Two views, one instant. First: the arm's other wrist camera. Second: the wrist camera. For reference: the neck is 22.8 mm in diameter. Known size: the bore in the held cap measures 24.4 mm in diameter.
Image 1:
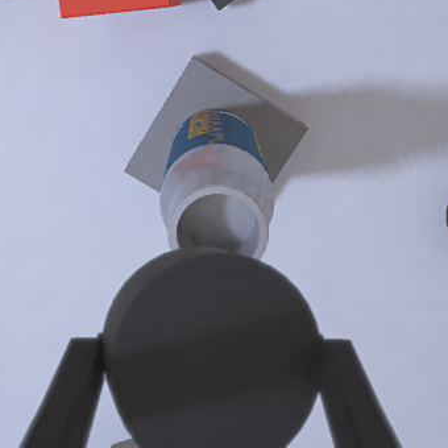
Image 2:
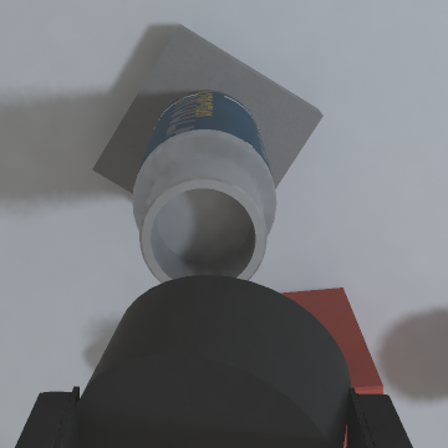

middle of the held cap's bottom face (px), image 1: (197, 342)
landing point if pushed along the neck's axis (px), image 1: (201, 232)
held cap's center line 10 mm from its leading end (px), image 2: (209, 434)
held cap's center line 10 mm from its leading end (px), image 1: (213, 357)
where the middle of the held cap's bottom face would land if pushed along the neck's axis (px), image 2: (224, 241)
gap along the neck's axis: 49.9 mm
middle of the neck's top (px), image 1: (218, 233)

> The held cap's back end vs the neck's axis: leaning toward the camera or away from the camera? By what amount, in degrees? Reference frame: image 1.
17° toward

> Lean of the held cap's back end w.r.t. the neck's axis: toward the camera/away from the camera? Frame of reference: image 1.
toward
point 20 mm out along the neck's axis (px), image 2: (201, 279)
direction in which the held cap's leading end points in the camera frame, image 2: [0.26, -0.47, 0.84]
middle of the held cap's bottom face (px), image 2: (229, 372)
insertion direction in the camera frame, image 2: [0.02, -0.21, 0.98]

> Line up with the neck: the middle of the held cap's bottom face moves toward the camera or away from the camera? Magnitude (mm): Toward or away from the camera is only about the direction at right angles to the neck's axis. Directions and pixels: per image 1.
0.4 mm away
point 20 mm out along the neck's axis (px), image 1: (219, 268)

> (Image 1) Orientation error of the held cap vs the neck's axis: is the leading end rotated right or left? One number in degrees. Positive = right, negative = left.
-14

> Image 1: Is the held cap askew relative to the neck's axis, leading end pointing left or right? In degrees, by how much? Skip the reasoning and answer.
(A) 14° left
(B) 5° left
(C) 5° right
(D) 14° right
A
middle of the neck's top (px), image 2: (203, 239)

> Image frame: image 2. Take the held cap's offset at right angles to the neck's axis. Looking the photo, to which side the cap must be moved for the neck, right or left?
Left

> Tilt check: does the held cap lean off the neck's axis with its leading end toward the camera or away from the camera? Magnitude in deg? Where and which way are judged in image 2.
17° toward

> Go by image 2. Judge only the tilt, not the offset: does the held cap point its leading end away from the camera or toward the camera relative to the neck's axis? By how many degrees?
17° toward
